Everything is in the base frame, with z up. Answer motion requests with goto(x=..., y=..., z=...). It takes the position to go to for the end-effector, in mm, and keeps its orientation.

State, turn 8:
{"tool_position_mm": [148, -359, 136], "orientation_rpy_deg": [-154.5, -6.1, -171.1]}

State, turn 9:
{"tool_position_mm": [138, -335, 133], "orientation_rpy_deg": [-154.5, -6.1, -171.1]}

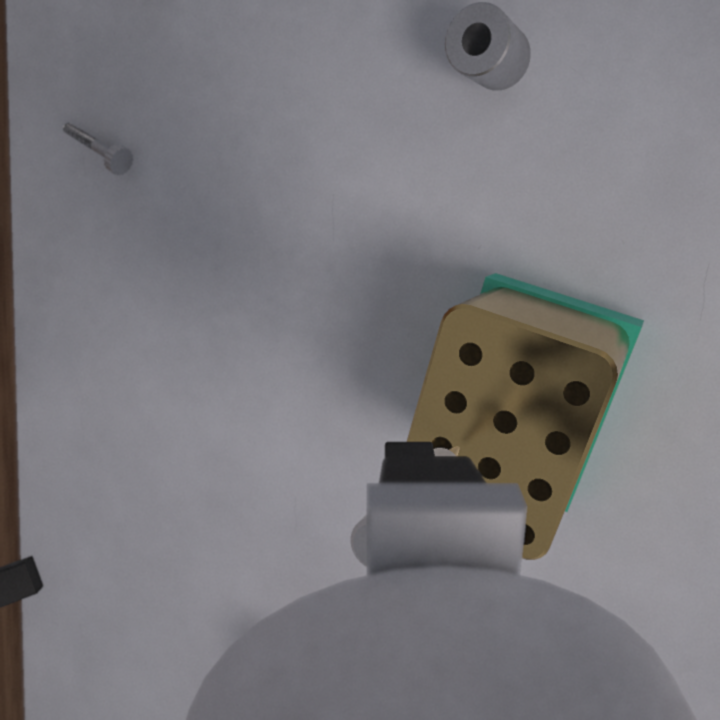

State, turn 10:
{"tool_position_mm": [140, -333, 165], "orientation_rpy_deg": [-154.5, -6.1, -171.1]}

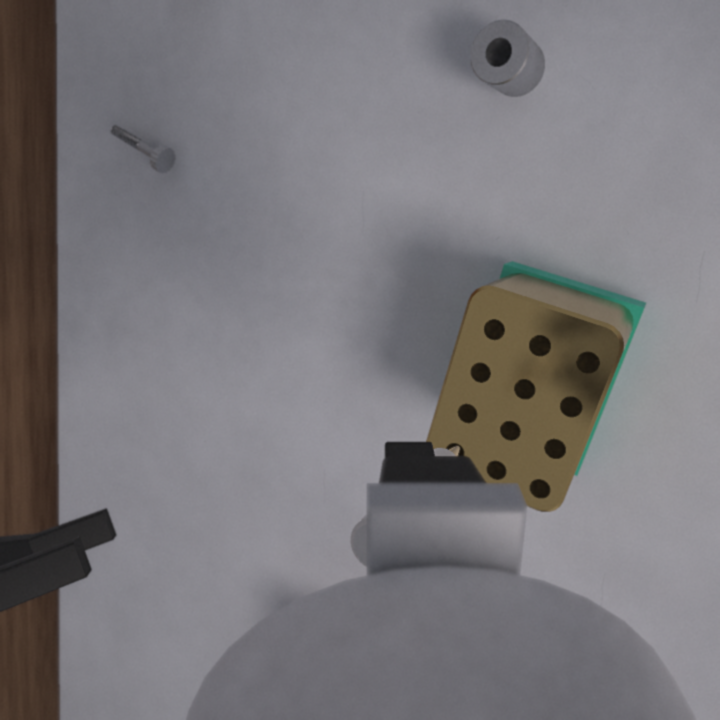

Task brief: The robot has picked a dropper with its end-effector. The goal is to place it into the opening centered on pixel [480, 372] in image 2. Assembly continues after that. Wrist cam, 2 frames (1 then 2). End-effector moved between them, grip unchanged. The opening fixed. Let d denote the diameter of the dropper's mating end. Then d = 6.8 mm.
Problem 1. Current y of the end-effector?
-333
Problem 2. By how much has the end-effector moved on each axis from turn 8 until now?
[-8, 26, 29]
